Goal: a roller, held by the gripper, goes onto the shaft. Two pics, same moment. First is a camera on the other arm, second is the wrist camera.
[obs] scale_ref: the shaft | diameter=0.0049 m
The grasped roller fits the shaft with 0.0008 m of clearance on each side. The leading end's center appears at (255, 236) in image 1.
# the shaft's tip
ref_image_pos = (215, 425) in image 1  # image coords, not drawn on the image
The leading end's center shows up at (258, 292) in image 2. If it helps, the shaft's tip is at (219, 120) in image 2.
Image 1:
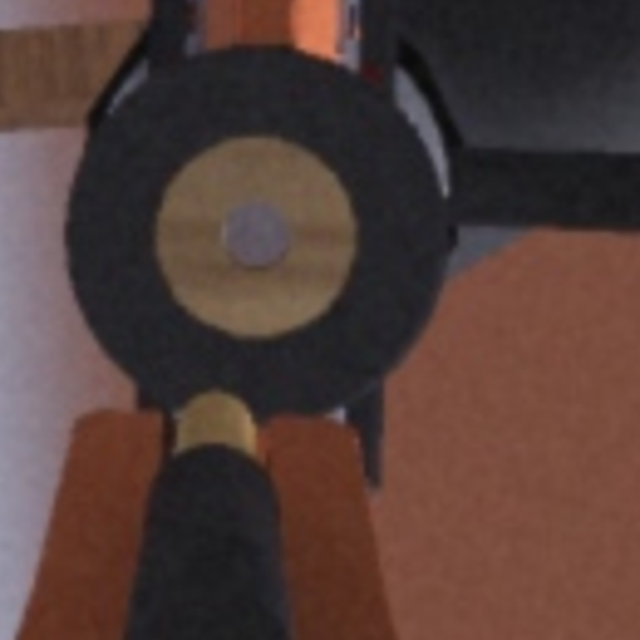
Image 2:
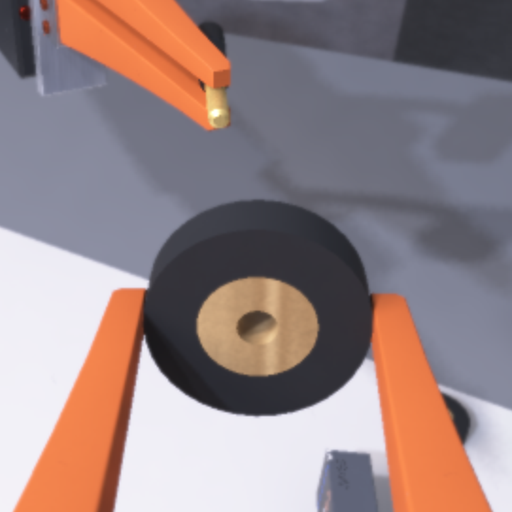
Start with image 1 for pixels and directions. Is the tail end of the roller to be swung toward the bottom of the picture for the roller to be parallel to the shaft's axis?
No
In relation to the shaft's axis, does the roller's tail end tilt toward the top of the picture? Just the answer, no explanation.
No
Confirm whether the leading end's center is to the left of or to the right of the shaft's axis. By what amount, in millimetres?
Right, 3.2 mm
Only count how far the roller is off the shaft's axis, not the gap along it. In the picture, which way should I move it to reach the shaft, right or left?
left
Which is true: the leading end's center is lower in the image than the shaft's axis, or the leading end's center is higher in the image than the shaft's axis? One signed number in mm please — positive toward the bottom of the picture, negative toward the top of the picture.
-2.5
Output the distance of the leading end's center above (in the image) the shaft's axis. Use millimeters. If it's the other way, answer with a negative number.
2.5
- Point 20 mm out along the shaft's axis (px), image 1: (217, 367)
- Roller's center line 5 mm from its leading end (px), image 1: (256, 234)
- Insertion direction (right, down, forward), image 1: [-0.05, 0.09, -0.99]
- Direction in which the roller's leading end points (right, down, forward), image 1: [-0.07, 0.00, -1.00]
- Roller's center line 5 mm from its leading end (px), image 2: (257, 309)
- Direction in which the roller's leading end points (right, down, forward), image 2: [0.04, -0.47, 0.88]
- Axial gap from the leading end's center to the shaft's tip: 71.2 mm
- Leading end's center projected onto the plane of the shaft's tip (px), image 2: (230, 107)
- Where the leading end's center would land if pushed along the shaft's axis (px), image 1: (264, 388)
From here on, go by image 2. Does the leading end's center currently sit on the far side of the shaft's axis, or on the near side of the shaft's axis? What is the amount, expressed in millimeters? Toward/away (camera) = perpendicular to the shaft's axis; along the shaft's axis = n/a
Near side, 2.8 mm
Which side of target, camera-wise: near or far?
Near.
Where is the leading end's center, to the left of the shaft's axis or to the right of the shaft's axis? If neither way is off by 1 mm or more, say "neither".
Right
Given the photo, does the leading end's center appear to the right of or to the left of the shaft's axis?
Right
